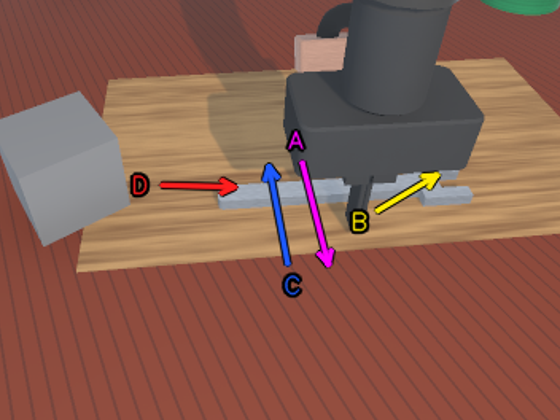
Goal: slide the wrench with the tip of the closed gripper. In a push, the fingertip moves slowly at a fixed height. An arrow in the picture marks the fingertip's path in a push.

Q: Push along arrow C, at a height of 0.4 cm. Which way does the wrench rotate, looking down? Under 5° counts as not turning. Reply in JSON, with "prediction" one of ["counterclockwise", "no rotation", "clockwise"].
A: {"prediction": "clockwise"}
